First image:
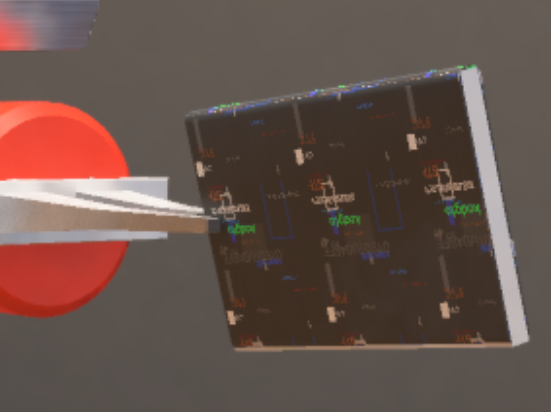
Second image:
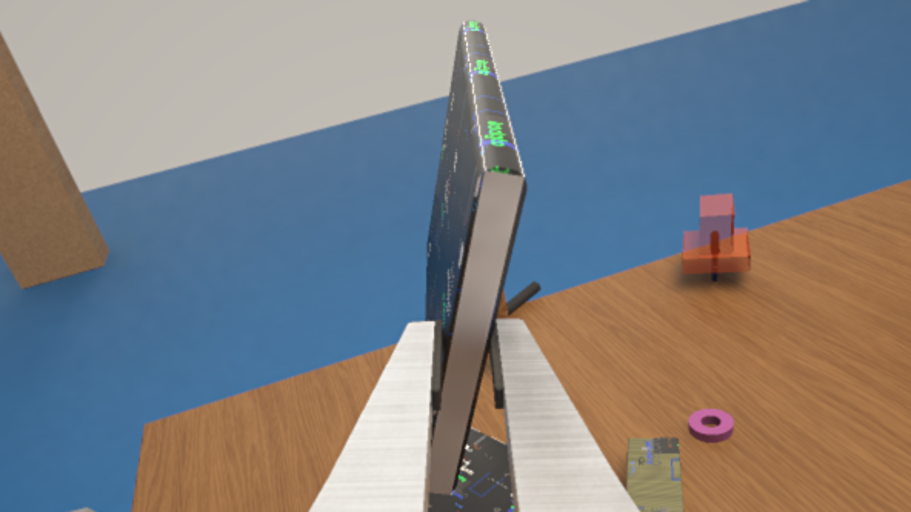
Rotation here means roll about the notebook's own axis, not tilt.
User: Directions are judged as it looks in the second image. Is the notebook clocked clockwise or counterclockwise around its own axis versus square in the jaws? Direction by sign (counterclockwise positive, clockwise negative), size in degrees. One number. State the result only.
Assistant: -11.2
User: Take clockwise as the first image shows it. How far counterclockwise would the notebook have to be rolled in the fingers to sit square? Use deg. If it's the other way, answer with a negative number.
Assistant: -11.2
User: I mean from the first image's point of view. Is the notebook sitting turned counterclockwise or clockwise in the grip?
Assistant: counterclockwise
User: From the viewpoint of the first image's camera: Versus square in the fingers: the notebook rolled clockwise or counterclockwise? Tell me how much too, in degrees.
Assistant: counterclockwise, 11.2 degrees
